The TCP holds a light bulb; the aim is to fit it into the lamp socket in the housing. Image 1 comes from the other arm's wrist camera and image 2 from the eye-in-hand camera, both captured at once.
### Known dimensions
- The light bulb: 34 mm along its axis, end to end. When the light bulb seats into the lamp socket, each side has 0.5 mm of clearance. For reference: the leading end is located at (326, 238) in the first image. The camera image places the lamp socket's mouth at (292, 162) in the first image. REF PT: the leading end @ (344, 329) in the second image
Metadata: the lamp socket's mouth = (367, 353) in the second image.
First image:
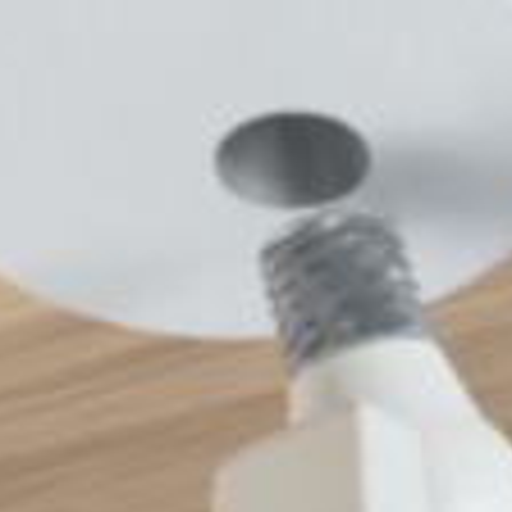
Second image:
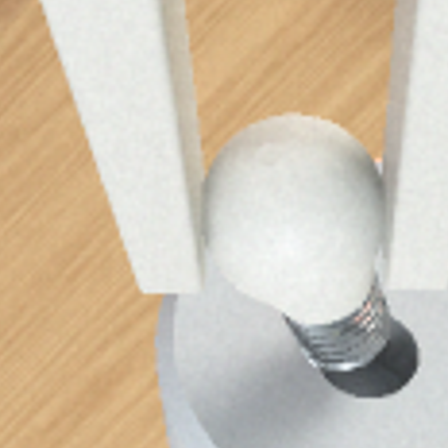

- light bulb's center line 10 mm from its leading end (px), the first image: (357, 349)
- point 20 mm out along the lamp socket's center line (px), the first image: (296, 371)
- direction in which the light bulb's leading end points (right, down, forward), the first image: [-0.23, -0.90, 0.38]
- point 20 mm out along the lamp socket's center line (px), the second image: (382, 257)
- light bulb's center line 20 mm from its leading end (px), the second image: (304, 237)
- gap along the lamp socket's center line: 6 mm
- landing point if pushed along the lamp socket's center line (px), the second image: (341, 356)
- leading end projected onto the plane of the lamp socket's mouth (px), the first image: (323, 178)
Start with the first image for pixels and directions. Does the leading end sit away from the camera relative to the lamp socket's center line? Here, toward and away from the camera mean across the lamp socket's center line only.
yes
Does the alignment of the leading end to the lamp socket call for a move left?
yes
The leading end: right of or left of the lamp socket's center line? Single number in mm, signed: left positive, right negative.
-3
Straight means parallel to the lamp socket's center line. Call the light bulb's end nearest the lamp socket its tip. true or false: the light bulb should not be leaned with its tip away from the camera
false
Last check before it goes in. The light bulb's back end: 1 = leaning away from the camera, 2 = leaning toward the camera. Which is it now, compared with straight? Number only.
1
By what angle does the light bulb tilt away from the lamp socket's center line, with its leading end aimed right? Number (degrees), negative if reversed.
-13
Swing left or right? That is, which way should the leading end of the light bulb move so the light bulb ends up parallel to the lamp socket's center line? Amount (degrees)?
right, 13°
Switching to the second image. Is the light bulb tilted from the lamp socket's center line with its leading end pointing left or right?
right
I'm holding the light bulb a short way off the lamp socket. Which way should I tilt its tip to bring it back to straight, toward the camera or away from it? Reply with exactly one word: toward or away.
toward
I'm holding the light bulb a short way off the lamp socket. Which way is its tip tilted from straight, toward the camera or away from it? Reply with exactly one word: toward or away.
away
